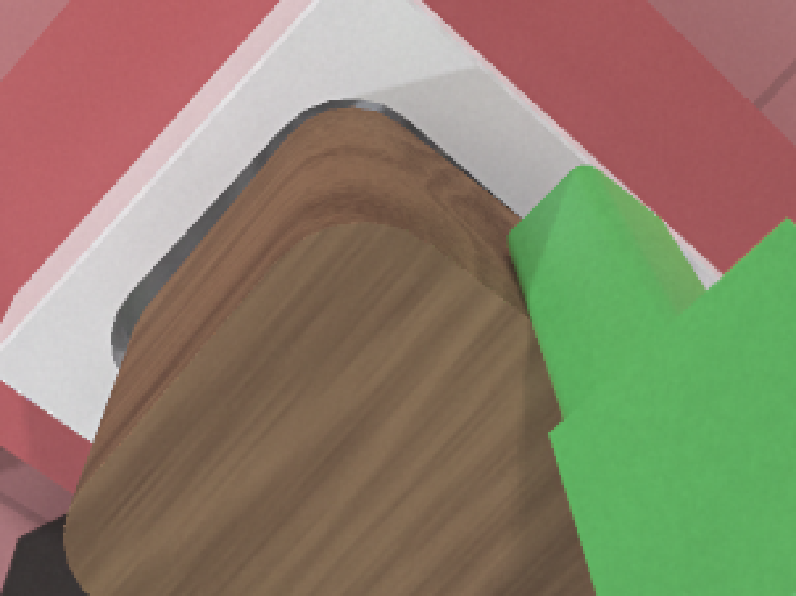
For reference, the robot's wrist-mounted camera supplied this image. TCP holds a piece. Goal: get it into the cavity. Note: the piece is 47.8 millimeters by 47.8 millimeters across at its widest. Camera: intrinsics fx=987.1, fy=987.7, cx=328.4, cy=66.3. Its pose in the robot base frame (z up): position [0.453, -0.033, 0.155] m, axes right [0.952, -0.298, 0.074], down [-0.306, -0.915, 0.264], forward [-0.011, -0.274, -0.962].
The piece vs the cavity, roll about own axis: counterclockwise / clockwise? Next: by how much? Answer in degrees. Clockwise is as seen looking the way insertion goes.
Counterclockwise, 3 deg
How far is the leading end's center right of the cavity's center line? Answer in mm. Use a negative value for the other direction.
1.4
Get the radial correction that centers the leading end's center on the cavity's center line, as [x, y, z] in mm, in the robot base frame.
[-1.5, -0.9, 0.0]
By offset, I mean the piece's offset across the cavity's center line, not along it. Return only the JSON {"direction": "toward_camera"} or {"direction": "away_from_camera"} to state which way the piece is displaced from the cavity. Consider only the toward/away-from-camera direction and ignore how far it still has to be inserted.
{"direction": "toward_camera"}
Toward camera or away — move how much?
1.1 mm away from the camera.
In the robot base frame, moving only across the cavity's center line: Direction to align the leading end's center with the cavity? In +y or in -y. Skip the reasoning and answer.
-y
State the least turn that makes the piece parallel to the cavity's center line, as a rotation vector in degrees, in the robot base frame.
[2, 3, 0]
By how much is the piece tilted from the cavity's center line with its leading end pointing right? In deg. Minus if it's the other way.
3
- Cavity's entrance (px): (354, 328)
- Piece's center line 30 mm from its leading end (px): (380, 490)
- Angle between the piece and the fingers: 6 deg
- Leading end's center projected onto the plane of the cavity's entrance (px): (363, 319)
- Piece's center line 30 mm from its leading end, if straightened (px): (400, 494)
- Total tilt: 4 deg
